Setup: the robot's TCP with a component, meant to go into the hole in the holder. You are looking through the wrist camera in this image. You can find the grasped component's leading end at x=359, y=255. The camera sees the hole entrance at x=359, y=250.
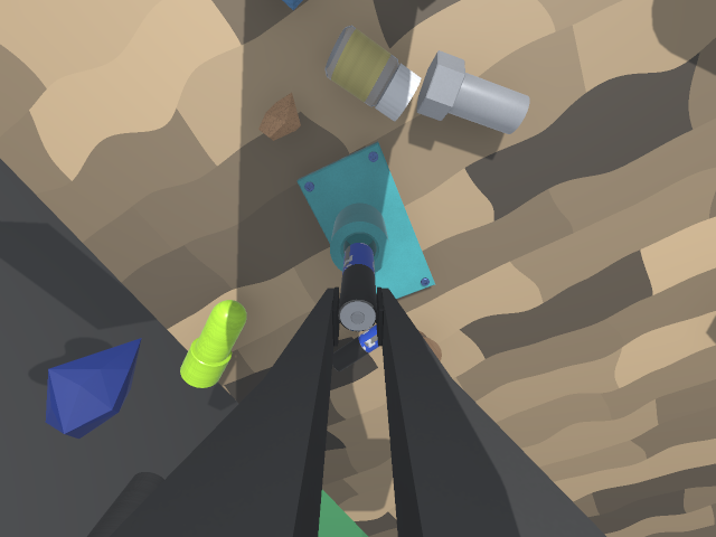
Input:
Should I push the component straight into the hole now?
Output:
Yes. It's lined up and straight, so push it straight in.
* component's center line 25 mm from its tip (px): x=358, y=281
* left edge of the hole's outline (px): x=343, y=250
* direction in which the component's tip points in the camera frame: [0.01, -0.47, 0.88]
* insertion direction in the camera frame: [0.00, -0.44, 0.90]
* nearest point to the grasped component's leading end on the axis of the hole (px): x=359, y=257
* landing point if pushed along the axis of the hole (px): x=359, y=248
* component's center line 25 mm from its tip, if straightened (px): x=358, y=279
